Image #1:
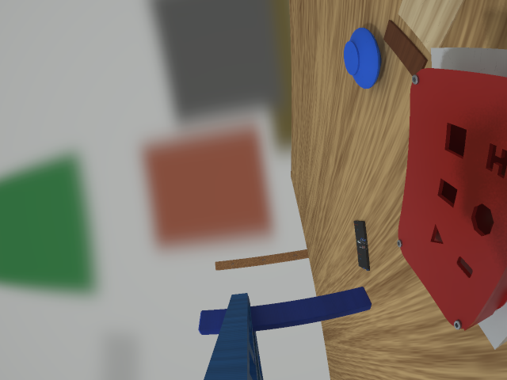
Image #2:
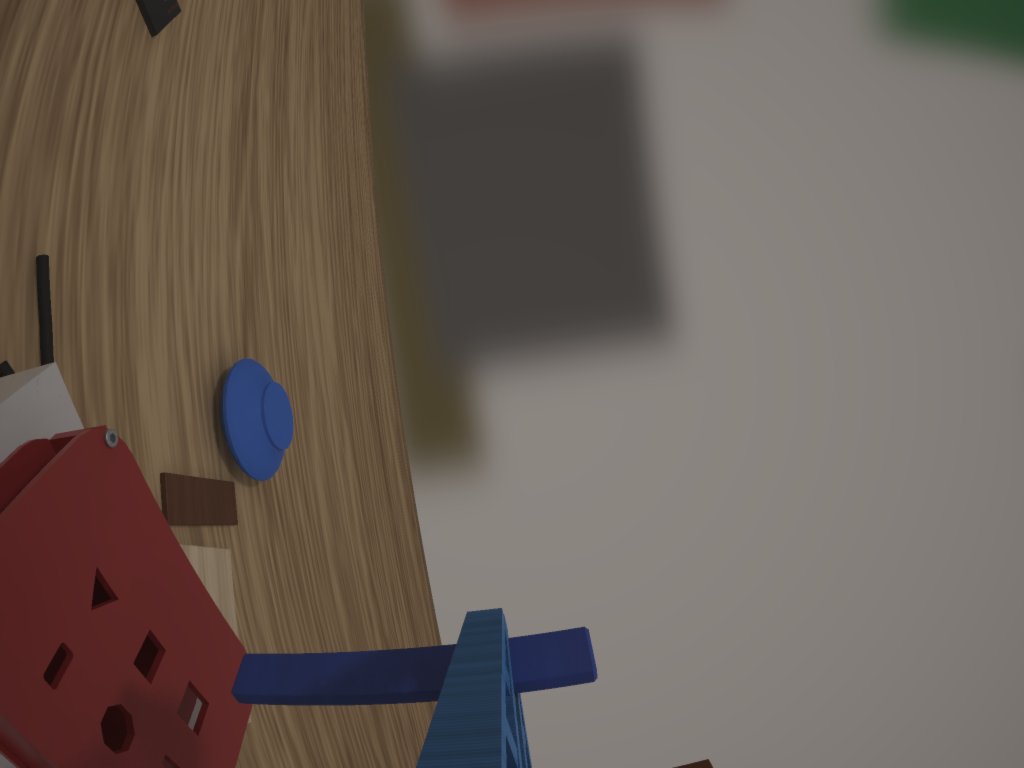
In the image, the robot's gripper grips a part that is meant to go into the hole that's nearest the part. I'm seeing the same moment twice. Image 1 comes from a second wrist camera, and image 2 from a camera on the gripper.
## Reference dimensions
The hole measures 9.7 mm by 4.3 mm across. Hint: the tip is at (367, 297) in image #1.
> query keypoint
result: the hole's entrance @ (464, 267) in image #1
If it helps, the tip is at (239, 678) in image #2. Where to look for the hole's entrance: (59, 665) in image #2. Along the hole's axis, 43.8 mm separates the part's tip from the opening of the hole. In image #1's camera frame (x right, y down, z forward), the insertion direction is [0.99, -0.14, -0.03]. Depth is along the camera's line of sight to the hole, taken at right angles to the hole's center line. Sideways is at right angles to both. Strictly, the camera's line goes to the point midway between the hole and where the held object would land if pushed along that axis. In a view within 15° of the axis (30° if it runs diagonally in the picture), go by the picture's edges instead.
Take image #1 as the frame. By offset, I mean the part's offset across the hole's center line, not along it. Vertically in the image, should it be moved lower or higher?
Lower
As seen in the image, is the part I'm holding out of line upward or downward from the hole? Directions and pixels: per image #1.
upward
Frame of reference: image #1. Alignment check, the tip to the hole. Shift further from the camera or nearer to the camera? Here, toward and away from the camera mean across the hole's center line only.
Nearer
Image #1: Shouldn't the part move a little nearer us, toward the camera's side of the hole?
Yes
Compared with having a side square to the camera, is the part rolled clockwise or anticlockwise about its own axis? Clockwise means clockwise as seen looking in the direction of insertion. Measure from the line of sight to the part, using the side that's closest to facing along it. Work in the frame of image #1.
Anticlockwise
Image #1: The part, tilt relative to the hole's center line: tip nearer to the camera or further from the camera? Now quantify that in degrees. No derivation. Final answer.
0 degrees
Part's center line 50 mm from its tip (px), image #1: (216, 321)
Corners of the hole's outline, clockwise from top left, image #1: (459, 255), (473, 270), (469, 278), (456, 263)
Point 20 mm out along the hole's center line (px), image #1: (426, 281)
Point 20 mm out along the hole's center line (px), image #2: (129, 675)
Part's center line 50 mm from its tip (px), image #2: (554, 659)
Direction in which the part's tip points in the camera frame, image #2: [-0.99, 0.15, 0.01]
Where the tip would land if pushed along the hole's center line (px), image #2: (61, 661)
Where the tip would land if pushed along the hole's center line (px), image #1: (462, 265)
